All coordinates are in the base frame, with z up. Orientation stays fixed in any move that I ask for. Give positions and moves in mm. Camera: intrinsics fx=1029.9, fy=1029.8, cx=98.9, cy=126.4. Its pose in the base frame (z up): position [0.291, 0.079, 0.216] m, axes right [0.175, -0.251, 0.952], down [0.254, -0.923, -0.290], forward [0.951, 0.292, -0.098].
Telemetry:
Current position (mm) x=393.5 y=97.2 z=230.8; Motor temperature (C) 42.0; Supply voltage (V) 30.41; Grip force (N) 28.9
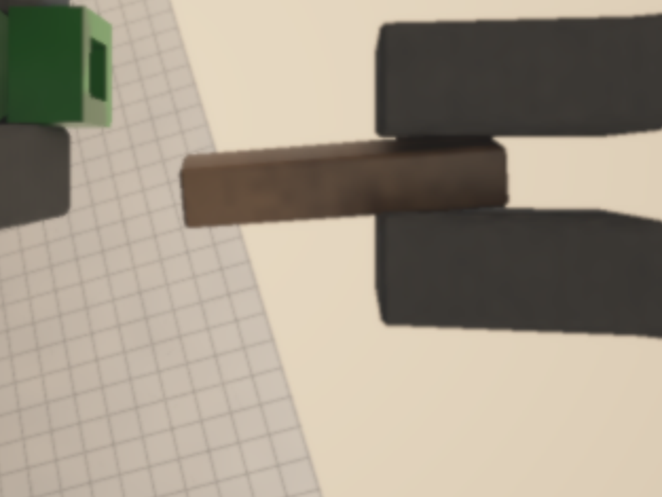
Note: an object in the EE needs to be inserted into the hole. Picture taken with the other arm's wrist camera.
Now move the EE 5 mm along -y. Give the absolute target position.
x=393.5 y=92.2 z=230.8
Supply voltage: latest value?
30.41 V
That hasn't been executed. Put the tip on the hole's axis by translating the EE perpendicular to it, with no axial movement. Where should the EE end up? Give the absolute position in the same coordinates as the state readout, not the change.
x=393.1 y=109.3 z=234.6
